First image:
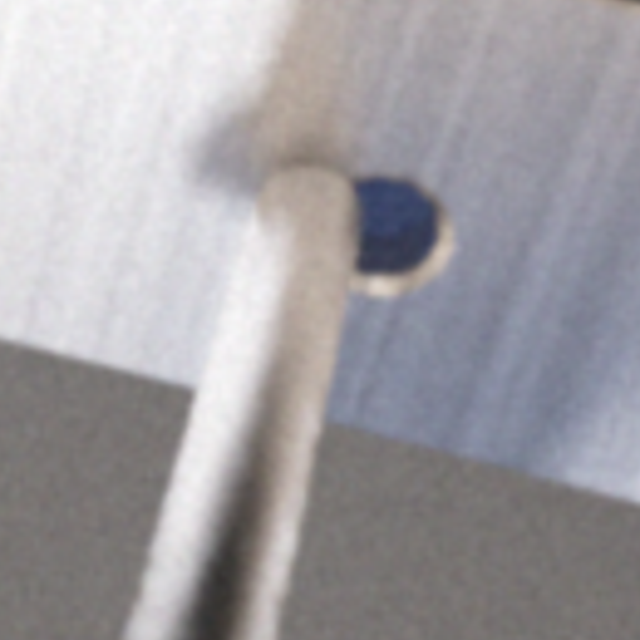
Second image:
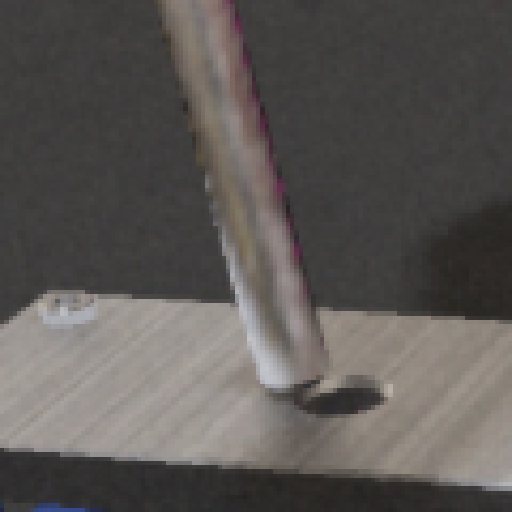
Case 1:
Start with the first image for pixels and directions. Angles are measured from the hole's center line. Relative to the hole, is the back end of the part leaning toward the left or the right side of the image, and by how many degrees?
Toward the left side, 6.0 degrees
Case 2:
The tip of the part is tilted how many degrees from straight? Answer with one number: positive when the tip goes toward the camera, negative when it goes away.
-4.0°
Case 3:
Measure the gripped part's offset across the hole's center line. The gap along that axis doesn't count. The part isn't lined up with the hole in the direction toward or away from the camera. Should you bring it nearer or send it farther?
Farther
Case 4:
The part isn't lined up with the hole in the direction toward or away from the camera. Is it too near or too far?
Too near
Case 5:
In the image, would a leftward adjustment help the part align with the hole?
No
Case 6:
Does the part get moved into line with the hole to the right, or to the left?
right
